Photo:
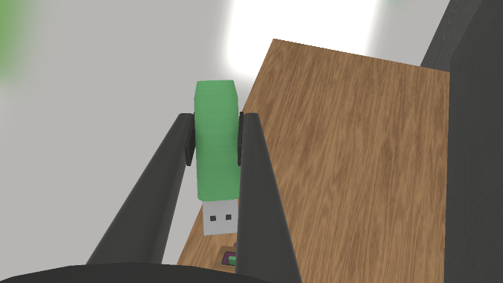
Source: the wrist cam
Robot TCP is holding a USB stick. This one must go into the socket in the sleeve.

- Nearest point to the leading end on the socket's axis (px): (234, 232)
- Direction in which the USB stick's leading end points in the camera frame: [0.04, 1.00, 0.00]

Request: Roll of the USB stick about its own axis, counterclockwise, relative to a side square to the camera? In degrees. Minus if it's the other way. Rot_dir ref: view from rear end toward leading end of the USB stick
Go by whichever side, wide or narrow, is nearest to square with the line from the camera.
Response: 2

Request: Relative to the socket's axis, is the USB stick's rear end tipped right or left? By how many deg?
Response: 10° right

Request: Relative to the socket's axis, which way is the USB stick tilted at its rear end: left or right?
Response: Right
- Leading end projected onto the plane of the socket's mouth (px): (227, 259)
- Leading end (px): (221, 232)
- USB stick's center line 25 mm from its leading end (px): (218, 160)

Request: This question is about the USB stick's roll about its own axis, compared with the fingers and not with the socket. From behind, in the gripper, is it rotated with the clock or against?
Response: against

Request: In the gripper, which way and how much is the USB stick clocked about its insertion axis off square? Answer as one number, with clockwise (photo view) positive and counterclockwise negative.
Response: -9°

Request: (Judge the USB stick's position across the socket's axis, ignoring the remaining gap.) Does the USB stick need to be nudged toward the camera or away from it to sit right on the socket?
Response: Toward it

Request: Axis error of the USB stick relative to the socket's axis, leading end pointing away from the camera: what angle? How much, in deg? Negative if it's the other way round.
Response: -27

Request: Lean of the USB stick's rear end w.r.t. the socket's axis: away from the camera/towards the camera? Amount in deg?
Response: 27° away

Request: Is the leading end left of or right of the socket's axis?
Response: Left

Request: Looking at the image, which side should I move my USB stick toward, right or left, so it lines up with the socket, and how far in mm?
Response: Right, 4.5 mm

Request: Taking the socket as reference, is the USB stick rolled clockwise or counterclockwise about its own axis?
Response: Counterclockwise

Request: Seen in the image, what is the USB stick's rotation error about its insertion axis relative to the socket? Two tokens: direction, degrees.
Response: anticlockwise 24
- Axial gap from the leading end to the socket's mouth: 13.9 mm
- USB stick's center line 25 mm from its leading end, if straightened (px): (207, 175)
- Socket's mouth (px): (240, 259)
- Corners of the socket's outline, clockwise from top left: (226, 252), (258, 255), (255, 267), (222, 263)
